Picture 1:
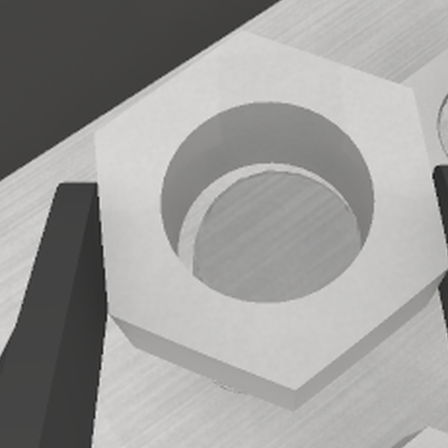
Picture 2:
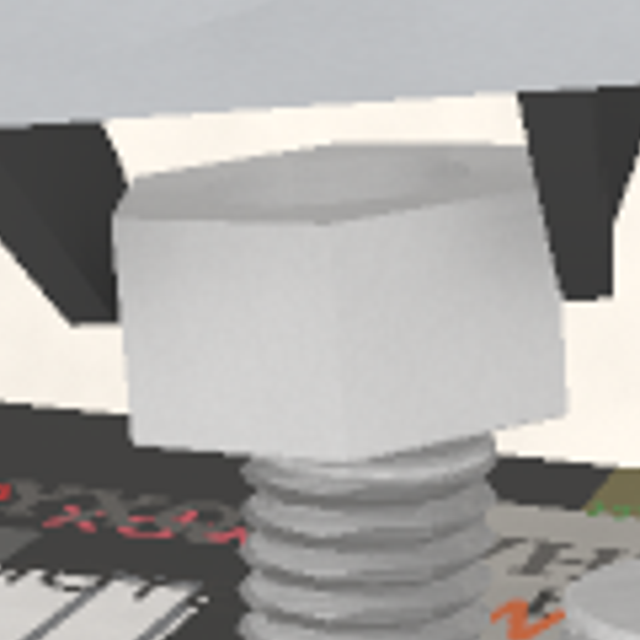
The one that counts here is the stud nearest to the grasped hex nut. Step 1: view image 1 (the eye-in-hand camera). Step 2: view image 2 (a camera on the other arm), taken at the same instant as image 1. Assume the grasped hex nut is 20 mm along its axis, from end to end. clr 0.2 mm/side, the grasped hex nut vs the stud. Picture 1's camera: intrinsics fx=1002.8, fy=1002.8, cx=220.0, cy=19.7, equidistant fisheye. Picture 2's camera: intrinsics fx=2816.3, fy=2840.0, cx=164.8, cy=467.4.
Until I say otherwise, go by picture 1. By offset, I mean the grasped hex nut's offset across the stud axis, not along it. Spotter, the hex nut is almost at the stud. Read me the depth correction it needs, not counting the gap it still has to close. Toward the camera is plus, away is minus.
-1.3 mm
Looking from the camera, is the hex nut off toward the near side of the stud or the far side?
Near side
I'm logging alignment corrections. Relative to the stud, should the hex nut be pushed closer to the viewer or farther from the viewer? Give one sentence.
It should be pushed farther from the viewer.
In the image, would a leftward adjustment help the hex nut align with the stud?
No
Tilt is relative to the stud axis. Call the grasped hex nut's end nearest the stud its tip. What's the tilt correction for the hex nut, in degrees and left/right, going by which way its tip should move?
5° left
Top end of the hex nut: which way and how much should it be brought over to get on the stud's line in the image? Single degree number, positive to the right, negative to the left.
5°
